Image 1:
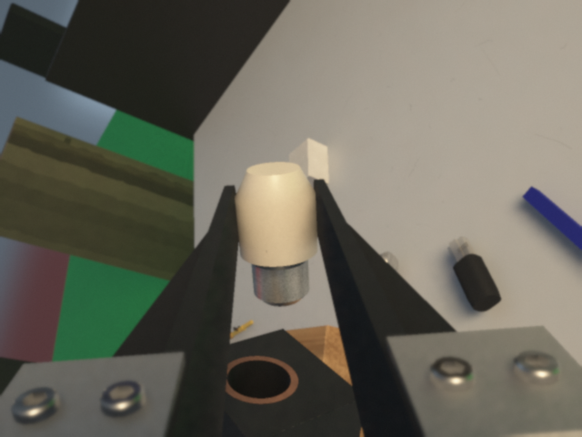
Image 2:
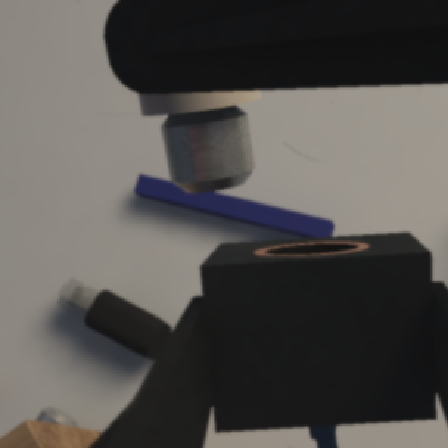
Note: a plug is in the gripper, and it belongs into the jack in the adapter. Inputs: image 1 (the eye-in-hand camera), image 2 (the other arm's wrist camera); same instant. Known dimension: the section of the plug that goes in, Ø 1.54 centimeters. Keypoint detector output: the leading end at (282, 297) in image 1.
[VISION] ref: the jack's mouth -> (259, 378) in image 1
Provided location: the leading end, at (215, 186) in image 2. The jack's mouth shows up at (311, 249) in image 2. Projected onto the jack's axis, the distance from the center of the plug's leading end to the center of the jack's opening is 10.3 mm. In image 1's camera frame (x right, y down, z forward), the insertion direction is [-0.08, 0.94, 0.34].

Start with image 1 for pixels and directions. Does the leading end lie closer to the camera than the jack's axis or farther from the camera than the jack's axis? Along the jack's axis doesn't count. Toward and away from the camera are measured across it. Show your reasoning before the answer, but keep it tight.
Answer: Image 1: leading end at (282, 297), jack at (259, 378)
Image 2: leading end at (215, 186), jack at (311, 249)
Let g be the gap along the axis, d the offset away from image 1's camera, and s the offset to the right in image 1
s ≈ 4.3 mm
In image 1 it looks 21.9 mm out along the axis: 0.81 g + 0.58 d - 0.01 s = 21.9
In image 2 it looks -16.6 mm across the axis (right is positive): -0.81 d + 0.58 s = -16.6
Solving: g = 10.2 mm, d = 23.6 mm
Answer: farther
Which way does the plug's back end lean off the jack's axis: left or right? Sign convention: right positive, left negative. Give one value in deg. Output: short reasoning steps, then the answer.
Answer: Leading end at (282, 297)
30 mm back along its center line: (274, 193)
If it were straight, that would be at (290, 193)
The difference has a component of 15.9 px left
At about 3.88 px/mm, that's 15.9 / 3.88 = 4.1 mm
Its back end leans asin(4.1 / 30) = 8° that way, so its leading end points right
Answer: -8
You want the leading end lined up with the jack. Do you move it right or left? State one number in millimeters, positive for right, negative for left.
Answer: -4.3
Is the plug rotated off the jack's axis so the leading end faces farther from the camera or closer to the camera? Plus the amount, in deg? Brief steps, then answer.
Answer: If it were straight, the plug would be seen about 63° from end-on
It's seen about 63° from end-on
Its back end leans 63 - 63 = 0°
Answer: 0 deg
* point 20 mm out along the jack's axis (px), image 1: (264, 305)
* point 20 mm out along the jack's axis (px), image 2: (304, 123)
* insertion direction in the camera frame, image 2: [0.06, 0.97, 0.24]
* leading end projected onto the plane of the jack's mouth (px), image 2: (220, 243)
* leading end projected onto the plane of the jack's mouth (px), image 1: (279, 329)
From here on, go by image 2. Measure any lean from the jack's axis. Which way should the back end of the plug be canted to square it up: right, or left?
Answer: It should be canted right.
